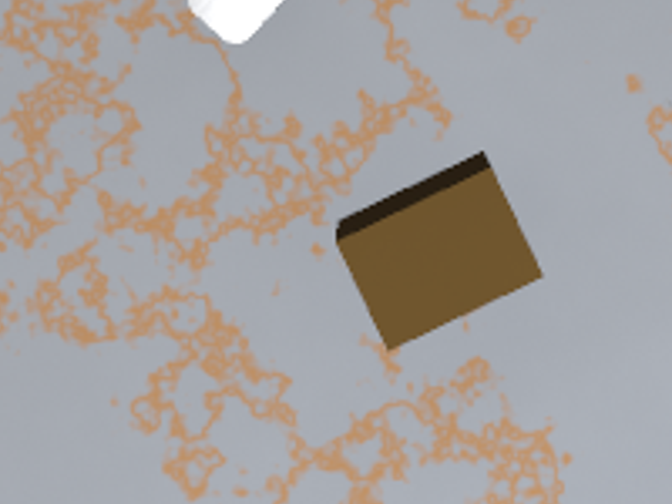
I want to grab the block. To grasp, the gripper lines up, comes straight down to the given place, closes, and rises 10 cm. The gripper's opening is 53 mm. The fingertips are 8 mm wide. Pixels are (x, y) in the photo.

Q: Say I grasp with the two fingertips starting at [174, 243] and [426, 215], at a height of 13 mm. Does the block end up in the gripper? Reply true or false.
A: false
